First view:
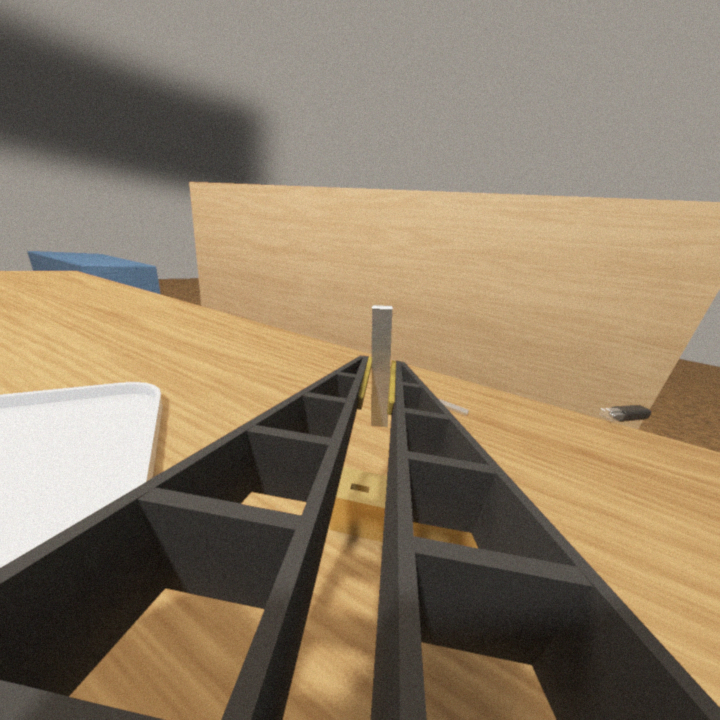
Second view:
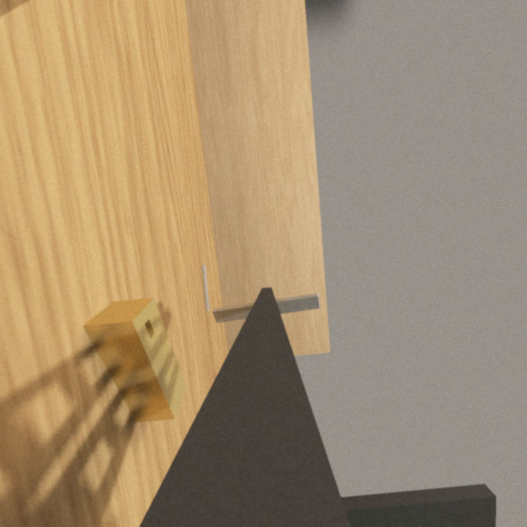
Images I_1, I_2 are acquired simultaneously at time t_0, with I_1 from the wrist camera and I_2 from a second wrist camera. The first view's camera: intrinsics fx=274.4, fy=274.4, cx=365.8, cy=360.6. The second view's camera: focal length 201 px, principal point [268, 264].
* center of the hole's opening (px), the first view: [359, 487]
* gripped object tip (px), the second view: [214, 315]

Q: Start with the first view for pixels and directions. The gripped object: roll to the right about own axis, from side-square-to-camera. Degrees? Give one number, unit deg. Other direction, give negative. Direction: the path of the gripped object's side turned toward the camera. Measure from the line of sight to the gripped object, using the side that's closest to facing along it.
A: -3
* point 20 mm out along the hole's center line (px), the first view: [365, 452]

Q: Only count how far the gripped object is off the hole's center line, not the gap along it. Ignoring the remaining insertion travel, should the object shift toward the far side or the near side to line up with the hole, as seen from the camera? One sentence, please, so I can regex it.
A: It should shift toward the near side.

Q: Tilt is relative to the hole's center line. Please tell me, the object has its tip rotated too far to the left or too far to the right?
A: Too far to the right.

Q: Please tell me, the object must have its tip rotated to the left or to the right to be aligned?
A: To the left.
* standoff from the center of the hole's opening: 27.4 mm
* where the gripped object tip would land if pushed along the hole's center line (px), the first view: [371, 472]

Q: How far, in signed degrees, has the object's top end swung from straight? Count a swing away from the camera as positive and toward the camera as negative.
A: -4°

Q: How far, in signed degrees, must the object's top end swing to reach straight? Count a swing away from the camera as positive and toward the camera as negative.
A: +4°
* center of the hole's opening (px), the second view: [149, 328]
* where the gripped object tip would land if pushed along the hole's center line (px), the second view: [162, 321]
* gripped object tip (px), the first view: [379, 425]
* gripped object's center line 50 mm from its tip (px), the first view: [382, 316]
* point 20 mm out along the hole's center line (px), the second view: [192, 324]
